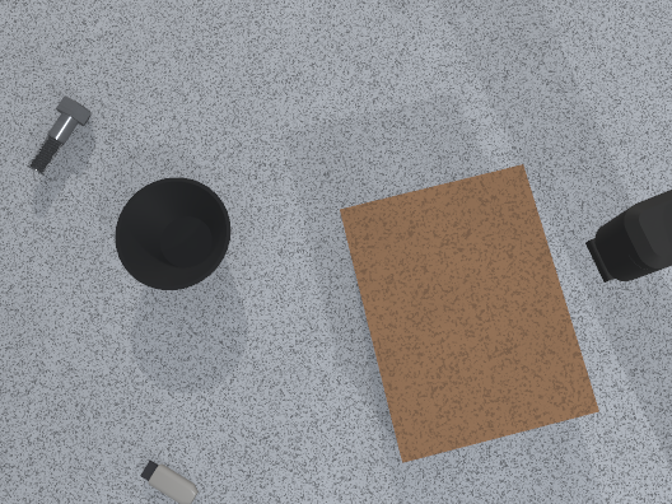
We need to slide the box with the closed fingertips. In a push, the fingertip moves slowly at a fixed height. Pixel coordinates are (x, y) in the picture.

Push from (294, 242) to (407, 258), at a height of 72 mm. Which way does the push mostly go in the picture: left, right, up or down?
right

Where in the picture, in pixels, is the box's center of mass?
(458, 312)

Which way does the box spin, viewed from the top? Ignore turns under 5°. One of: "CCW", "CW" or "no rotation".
CW
